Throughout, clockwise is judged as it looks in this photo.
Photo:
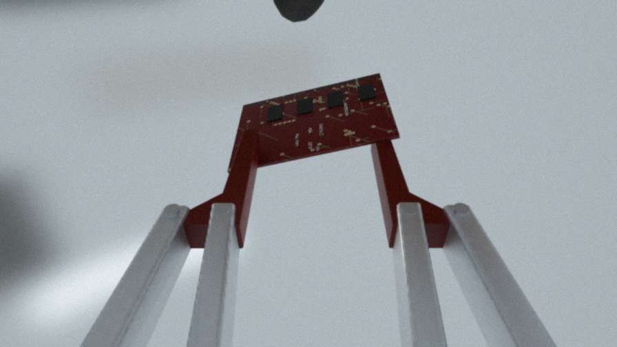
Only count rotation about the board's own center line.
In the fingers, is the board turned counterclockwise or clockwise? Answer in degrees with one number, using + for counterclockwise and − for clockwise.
14
